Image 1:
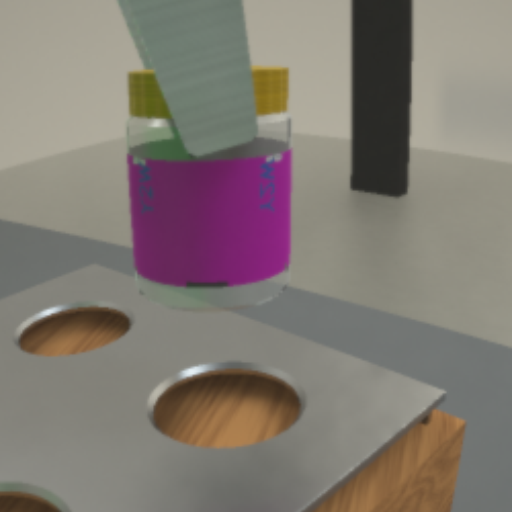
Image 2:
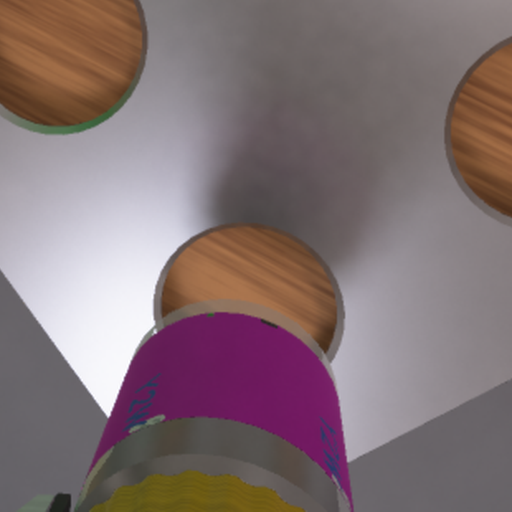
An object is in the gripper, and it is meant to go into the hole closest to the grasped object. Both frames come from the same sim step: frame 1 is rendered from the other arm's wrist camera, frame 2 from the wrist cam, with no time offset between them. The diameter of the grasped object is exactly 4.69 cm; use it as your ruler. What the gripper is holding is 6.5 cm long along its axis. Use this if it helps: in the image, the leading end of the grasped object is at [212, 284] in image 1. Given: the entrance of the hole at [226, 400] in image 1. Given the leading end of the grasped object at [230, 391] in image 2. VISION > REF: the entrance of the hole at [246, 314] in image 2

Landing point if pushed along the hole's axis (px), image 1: [221, 402]

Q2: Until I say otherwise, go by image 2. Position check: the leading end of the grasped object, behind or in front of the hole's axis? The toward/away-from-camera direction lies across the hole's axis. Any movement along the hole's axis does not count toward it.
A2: In front

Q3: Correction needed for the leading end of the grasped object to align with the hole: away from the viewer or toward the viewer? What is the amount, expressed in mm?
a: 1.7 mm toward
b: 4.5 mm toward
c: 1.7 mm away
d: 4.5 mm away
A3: c
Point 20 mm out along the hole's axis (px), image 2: [241, 349]

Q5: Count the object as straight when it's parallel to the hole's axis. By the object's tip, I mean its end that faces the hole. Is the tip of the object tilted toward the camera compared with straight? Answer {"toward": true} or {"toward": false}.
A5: {"toward": true}
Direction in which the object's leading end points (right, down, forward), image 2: [0.14, -0.21, 0.97]
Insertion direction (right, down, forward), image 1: [0.02, 0.86, 0.52]
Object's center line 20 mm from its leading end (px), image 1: [211, 222]
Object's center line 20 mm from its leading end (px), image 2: [223, 451]
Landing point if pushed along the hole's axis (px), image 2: [243, 308]
